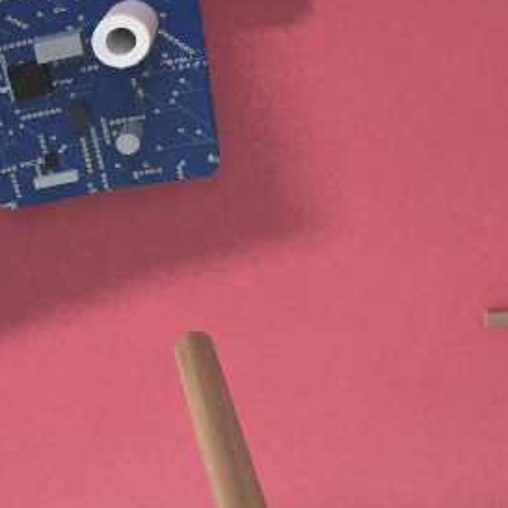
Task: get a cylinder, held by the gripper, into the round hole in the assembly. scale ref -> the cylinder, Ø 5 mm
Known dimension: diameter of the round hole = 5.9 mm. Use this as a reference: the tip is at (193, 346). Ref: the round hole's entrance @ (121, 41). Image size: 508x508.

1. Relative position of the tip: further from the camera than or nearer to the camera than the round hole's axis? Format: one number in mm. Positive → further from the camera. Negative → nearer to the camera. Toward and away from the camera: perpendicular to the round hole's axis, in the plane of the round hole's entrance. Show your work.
Tip at (193, 346), round hole at (121, 41)
Gap along the axis ≈ 72.3 mm
Pushed straight in, it lands at (205, 132)
Its miss has a component of 74.2 px further from the camera
Scale that way ≈ 4.52 px/mm
Offset = 74.2 / 4.52 = 16.4 mm
Final answer: +16.4
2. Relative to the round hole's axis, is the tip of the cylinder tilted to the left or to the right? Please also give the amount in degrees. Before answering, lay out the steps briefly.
Tip at (193, 346)
20 mm back along its center line: (227, 462)
If it were straight, that would be at (189, 466)
The difference has a component of 36.2 px to the right
At about 9.26 px/mm, that's 36.2 / 9.26 = 3.9 mm
Its rear end leans asin(3.9 / 20) = 11° that way, so its tip points to the left
Final answer: Left, 11°
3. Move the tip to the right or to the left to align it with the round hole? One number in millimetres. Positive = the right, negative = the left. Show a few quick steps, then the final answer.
Tip at (193, 346), round hole at (121, 41)
Gap along the axis ≈ 72.3 mm
Pushed straight in, it lands at (205, 132)
Its miss has a component of 104.5 px to the right
Scale that way ≈ 4.98 px/mm
Offset = 104.5 / 4.98 = 21.0 mm
Final answer: -21.0
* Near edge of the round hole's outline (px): (124, 28)
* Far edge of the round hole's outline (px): (118, 55)
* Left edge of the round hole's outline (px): (106, 39)
